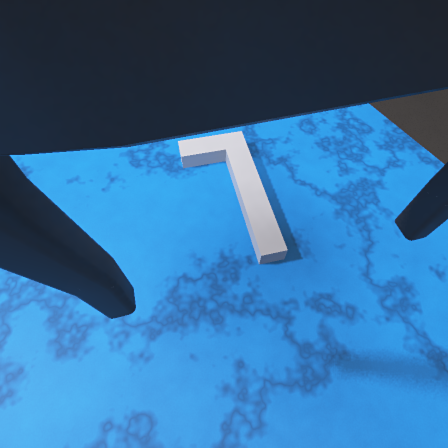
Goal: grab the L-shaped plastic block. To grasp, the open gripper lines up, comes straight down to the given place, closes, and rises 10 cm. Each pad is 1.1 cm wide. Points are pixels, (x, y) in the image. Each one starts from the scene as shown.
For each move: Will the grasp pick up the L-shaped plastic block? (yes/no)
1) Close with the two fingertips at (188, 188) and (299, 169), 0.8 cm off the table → yes
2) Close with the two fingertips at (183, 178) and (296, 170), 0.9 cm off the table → yes
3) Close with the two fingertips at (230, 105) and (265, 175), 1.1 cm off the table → no
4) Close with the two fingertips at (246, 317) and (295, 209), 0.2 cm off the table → no
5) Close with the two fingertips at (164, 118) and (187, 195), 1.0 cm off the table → no
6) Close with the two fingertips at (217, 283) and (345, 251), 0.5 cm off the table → no
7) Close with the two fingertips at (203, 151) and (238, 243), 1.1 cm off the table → no
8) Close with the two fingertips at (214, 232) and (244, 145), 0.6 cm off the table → no
